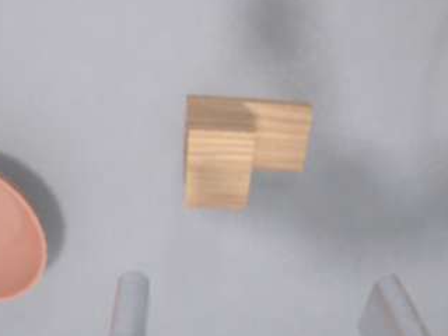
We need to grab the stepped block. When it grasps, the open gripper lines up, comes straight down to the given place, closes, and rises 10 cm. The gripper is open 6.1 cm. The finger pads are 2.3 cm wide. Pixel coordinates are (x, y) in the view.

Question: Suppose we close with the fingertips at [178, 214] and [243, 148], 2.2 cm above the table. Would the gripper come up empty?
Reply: Yes.
